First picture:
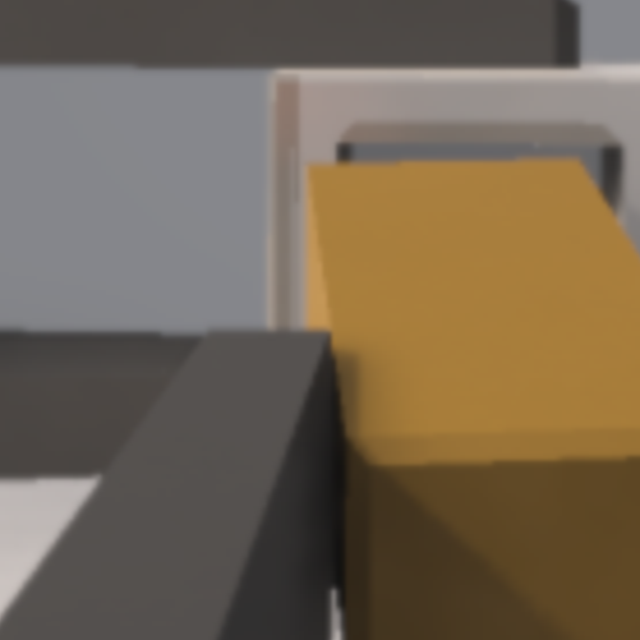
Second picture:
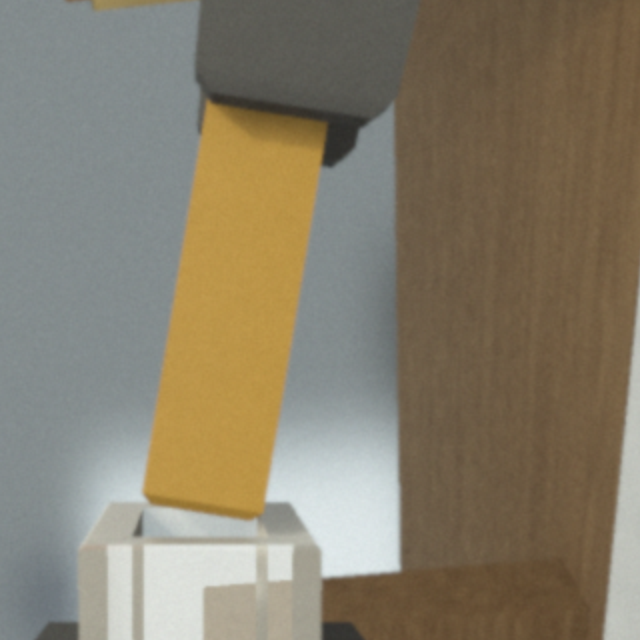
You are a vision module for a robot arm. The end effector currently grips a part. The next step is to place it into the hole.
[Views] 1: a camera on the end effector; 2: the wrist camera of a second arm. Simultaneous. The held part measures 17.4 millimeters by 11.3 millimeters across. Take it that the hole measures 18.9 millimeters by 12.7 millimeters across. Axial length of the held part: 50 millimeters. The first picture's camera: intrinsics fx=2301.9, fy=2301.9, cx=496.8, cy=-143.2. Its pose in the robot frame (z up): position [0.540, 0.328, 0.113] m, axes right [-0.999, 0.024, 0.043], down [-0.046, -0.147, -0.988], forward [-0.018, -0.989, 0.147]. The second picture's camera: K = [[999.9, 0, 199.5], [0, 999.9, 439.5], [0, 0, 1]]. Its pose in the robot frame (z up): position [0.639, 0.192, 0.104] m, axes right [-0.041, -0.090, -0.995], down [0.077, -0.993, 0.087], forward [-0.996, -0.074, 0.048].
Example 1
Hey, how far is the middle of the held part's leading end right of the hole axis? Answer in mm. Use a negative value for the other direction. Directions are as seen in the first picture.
-2.5
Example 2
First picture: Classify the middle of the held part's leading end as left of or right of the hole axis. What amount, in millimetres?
2.5 mm left
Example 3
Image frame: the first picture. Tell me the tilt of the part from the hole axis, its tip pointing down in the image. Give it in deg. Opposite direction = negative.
-9
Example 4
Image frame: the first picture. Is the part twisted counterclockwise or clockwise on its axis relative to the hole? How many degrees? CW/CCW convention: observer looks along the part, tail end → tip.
0°
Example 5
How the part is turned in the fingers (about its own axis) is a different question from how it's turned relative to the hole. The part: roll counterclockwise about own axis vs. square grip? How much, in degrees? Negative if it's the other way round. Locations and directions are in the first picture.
0
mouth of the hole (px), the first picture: (480,241)
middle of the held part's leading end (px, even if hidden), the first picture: (441,243)
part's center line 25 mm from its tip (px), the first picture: (484,370)
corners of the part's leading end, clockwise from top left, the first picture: (321,174), (561,170), (559,310), (321,316)
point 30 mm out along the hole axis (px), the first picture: (488,304)
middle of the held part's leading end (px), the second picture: (199,508)
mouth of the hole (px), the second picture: (199,520)
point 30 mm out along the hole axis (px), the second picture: (199,224)
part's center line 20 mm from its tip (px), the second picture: (232,312)
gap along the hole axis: 1.6 mm
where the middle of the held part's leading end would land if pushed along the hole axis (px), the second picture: (199,524)
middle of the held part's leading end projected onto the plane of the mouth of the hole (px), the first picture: (441,240)
